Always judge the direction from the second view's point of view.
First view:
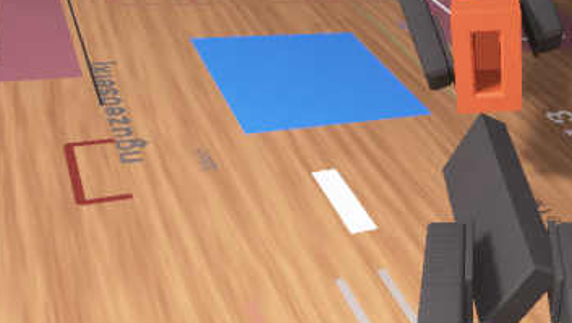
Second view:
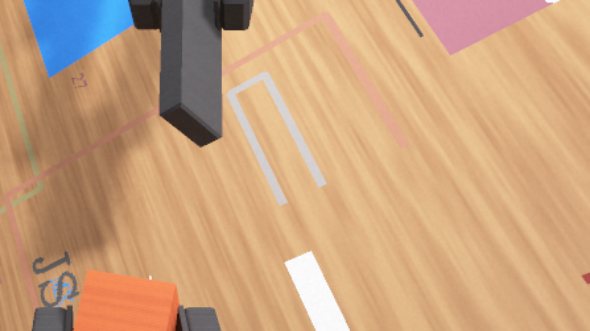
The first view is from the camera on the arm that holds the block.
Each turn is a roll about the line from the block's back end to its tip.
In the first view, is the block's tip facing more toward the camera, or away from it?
Away
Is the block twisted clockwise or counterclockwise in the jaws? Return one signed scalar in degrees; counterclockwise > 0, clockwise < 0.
32
